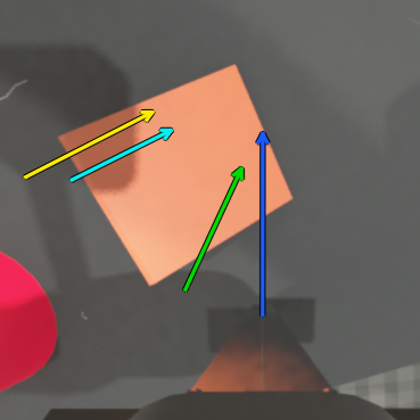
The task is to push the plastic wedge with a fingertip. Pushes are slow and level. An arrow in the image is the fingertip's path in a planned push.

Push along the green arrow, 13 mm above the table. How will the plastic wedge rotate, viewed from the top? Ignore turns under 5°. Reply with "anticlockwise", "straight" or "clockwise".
anticlockwise

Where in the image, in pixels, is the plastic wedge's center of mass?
(177, 178)

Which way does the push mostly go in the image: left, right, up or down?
up

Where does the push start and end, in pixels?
From (185, 290) to (241, 168)
